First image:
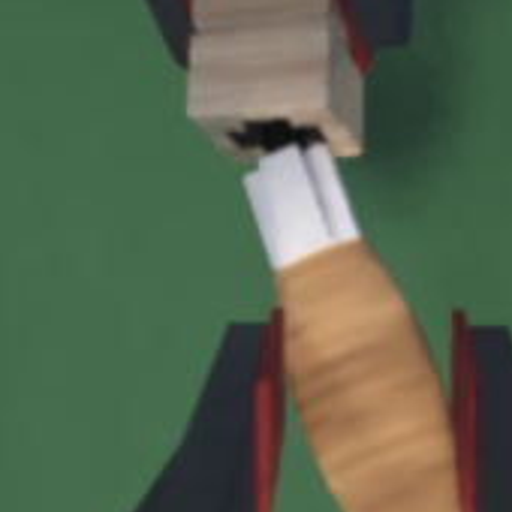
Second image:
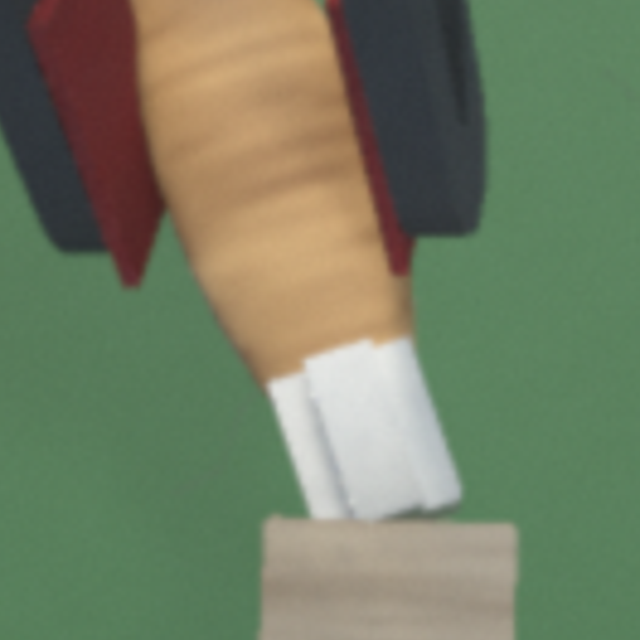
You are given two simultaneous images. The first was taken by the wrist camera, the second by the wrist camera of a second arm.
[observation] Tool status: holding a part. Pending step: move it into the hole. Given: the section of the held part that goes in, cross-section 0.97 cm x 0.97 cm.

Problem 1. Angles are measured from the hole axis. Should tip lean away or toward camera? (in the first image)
toward
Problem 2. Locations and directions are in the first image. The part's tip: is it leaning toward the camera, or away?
away
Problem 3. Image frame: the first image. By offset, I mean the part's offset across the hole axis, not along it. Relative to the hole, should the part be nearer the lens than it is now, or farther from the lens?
Nearer
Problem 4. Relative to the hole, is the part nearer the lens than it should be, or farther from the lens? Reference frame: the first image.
Farther
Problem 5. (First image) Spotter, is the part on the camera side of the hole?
No
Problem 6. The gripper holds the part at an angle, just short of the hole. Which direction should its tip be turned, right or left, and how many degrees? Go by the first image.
Right, 19.2 degrees
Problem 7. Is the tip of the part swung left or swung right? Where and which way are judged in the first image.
It's swung left.
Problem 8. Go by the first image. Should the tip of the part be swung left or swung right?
It should be swung right.
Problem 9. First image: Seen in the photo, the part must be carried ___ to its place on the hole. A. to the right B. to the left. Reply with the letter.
B
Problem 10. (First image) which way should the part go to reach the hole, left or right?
left
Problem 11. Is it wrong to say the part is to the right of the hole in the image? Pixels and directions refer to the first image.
No
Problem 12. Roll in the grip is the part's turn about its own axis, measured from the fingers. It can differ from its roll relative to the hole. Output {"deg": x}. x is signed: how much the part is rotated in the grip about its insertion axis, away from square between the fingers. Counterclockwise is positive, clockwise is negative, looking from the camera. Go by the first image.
{"deg": 13.1}
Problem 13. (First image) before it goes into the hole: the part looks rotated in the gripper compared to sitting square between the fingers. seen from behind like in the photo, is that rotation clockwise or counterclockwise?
counterclockwise
